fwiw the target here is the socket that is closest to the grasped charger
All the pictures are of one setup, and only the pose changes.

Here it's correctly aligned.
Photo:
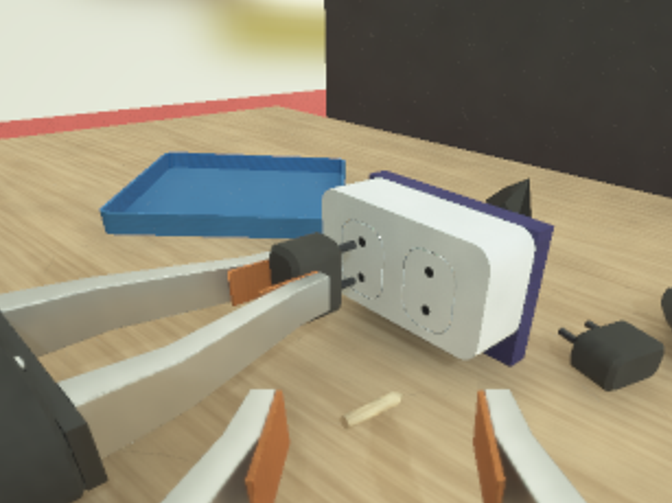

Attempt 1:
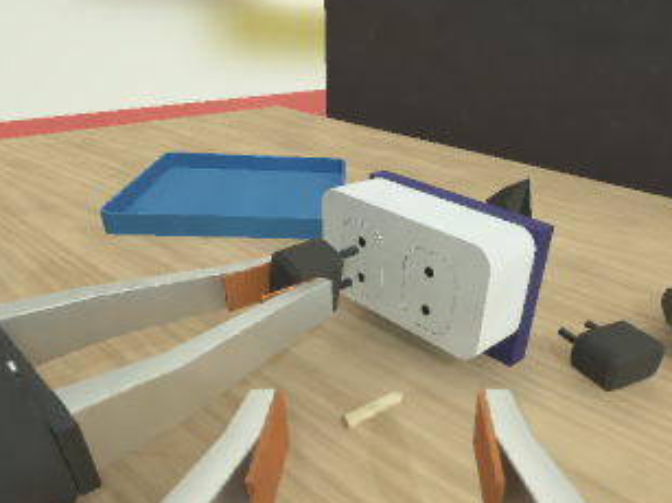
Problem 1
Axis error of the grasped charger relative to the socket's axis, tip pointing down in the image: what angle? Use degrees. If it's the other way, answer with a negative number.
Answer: -1.6
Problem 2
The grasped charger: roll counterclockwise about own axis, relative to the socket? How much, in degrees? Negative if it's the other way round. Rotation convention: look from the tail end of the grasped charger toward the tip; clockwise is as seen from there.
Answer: -13.7
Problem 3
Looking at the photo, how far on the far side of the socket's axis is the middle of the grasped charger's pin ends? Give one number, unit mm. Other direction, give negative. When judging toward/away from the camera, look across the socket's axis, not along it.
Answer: -1.3
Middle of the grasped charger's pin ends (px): x=353, y=265
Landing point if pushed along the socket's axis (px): x=364, y=262
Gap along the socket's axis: 7.1 mm

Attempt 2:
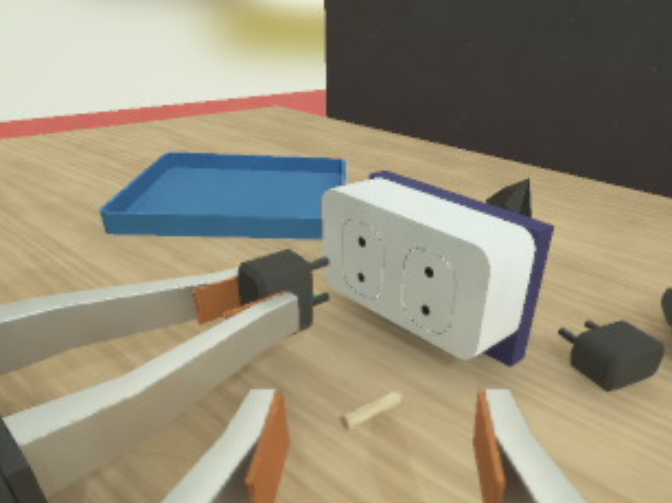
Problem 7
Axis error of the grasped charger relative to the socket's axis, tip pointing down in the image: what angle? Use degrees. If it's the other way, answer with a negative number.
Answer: -0.1
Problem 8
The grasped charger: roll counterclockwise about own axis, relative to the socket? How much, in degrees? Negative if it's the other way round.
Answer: -2.1
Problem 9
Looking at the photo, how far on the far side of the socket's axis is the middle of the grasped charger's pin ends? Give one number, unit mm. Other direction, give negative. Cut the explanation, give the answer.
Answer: +4.6
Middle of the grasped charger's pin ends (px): x=327, y=278
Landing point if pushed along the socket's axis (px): x=358, y=267
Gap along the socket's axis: 19.7 mm
